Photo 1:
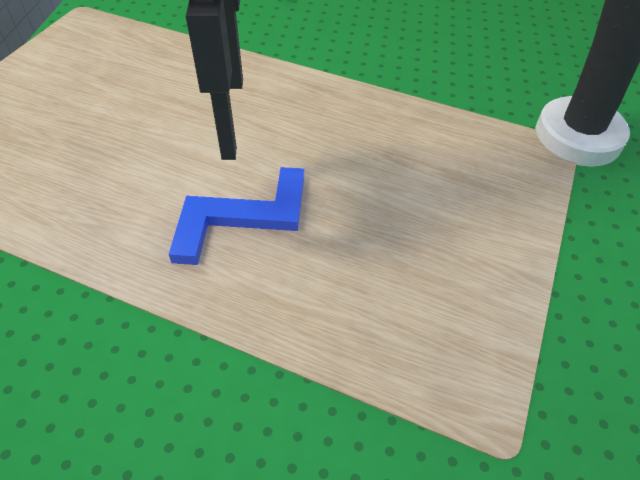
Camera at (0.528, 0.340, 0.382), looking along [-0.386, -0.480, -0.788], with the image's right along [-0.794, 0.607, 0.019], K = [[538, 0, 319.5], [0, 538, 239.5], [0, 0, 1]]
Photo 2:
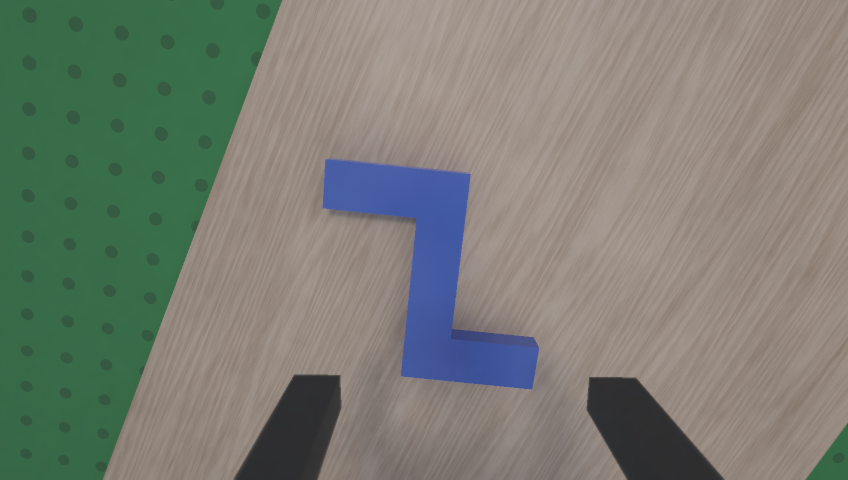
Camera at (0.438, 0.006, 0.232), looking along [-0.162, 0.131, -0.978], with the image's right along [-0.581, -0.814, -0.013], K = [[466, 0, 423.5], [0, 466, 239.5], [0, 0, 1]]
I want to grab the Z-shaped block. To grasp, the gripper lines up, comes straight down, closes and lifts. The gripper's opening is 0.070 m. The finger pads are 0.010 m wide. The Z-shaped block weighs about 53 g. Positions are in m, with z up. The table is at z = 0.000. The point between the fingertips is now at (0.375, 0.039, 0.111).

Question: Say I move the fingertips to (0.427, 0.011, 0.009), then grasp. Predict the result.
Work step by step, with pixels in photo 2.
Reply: Open fingertips: (362, 166) and (510, 166)
Their height above the table: 0.009 m
Way in: a finger hits the Z-shaped block at (361, 177).
Answer: A finger hits the Z-shaped block on the way in.

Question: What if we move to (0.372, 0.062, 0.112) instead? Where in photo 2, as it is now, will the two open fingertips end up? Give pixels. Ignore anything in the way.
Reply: (283, 443) and (524, 446)
